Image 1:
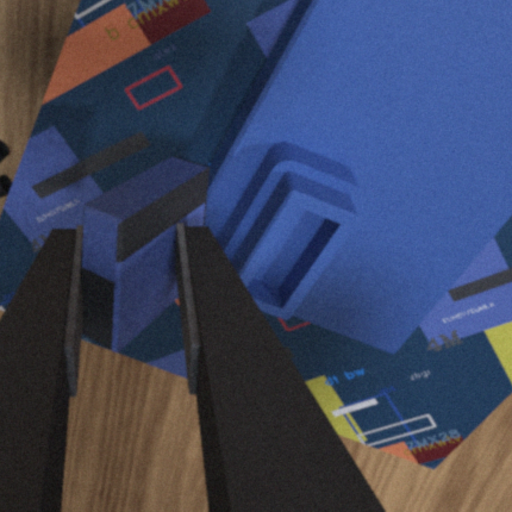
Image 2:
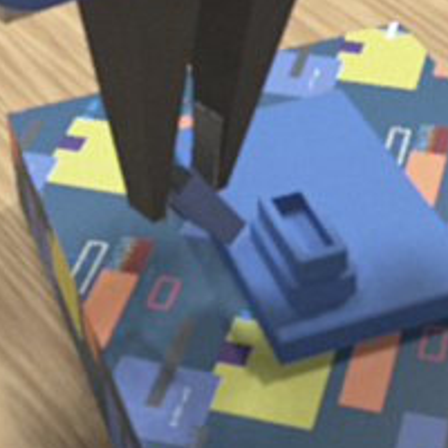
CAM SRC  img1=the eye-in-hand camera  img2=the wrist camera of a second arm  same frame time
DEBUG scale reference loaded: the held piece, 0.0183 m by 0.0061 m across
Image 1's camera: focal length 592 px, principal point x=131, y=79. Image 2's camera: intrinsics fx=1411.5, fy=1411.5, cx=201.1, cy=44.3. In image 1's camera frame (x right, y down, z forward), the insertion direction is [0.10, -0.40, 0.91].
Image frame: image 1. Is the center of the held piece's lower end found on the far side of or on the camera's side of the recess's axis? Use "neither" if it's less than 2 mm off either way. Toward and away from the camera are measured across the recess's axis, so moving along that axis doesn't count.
camera's side
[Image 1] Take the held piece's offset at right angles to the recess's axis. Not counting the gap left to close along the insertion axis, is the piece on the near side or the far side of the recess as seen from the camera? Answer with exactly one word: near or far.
near
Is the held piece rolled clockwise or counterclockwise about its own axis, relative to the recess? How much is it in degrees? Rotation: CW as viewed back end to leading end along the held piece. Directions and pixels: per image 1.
counterclockwise, 22.2°
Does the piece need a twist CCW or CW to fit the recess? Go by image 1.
It needs a 22.2° twist CW.
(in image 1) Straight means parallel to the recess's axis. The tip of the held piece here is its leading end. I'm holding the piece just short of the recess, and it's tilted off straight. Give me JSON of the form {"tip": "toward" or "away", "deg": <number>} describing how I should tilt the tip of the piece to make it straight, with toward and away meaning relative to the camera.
{"tip": "toward", "deg": 15.4}
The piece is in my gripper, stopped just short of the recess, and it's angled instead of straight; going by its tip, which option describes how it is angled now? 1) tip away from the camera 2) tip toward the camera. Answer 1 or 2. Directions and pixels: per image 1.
1
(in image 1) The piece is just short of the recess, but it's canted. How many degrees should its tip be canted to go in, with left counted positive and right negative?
+28.1°
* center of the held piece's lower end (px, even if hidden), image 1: x=188, y=216
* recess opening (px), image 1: x=289, y=260
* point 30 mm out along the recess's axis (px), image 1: x=328, y=436
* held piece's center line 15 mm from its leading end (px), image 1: x=130, y=257
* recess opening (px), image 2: x=302, y=221
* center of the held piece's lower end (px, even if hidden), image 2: x=213, y=220
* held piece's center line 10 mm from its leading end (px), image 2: x=188, y=196
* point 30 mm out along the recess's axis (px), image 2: x=302, y=110
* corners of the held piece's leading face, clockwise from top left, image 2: x=195, y=197, x=245, y=225, x=231, y=244, x=181, y=215
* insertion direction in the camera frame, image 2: [0.04, 0.83, 0.55]
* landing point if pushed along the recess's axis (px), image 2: x=213, y=233
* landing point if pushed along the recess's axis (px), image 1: x=188, y=201
